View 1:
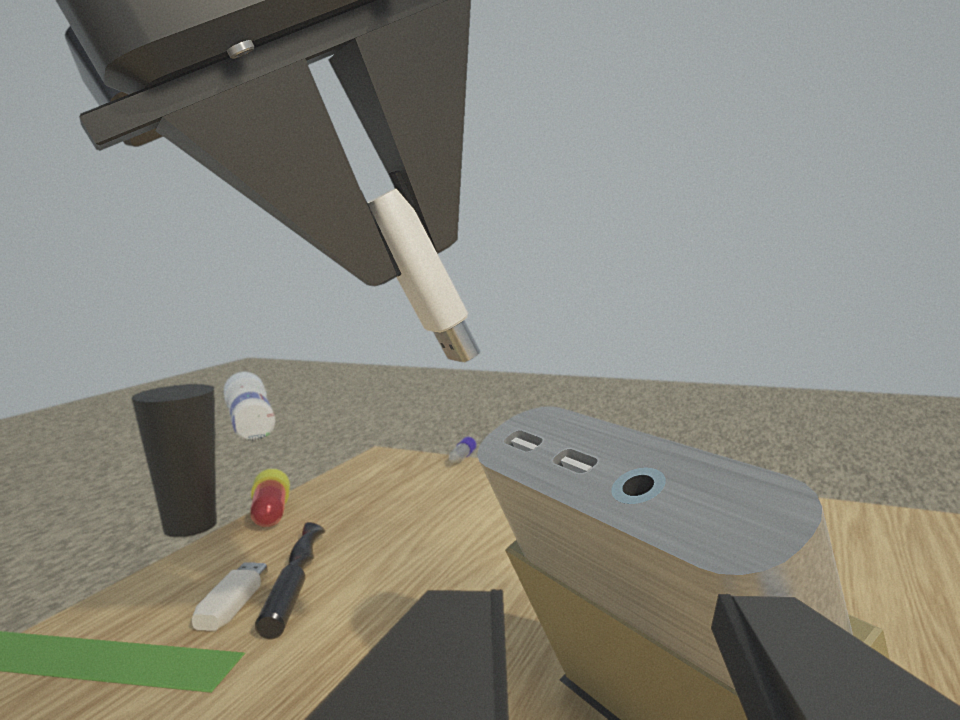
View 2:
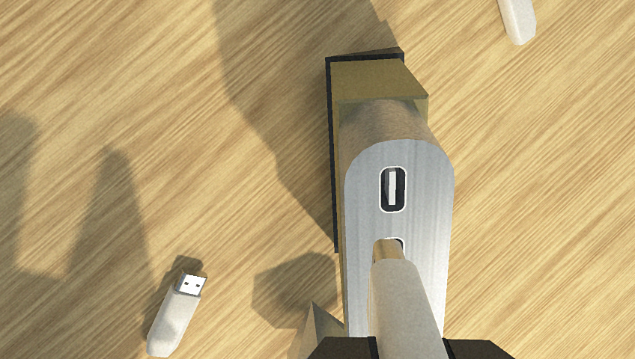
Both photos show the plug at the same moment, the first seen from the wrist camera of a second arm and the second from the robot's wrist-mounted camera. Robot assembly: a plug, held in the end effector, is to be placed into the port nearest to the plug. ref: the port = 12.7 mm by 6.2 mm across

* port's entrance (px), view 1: (523, 440)
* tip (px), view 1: (464, 355)
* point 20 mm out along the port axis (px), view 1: (495, 378)
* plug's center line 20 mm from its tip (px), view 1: (426, 285)
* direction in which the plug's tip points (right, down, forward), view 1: [0.44, 0.84, 0.30]
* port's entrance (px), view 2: (392, 190)
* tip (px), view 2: (385, 265)
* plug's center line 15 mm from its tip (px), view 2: (395, 310)
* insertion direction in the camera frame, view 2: [0.00, -0.43, 0.90]
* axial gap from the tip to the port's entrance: 30.8 mm
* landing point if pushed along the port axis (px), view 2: (369, 194)
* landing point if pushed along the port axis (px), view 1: (508, 454)
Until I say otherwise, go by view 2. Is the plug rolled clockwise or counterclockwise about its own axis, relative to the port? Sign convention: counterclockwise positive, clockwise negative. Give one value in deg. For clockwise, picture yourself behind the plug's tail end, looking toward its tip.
-5
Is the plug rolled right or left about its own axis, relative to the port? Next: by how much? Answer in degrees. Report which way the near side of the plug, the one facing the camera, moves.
5° right
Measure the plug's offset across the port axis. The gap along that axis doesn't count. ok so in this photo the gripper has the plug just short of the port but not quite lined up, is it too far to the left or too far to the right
too far to the left
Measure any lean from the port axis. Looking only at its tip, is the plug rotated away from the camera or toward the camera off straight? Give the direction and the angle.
Away from the camera, 6°
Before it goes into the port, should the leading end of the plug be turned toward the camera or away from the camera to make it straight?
toward
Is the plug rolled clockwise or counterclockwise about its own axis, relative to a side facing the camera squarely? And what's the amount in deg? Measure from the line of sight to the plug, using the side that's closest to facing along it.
16° clockwise
